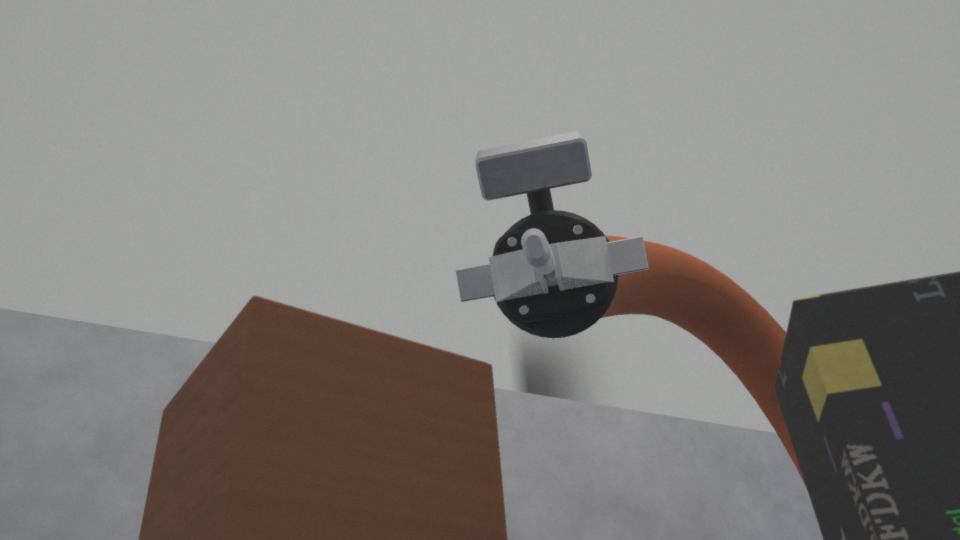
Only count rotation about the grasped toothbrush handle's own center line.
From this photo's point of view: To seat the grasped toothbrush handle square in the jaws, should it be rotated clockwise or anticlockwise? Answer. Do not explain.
Clockwise

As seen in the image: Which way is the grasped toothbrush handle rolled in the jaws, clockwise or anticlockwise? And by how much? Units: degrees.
Anticlockwise, 7°

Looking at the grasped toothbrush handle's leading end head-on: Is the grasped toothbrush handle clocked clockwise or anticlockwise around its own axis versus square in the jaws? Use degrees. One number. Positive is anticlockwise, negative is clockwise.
7

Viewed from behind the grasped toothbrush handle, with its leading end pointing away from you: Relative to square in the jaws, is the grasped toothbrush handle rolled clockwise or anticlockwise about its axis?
Clockwise

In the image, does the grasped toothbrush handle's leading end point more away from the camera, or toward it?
Toward
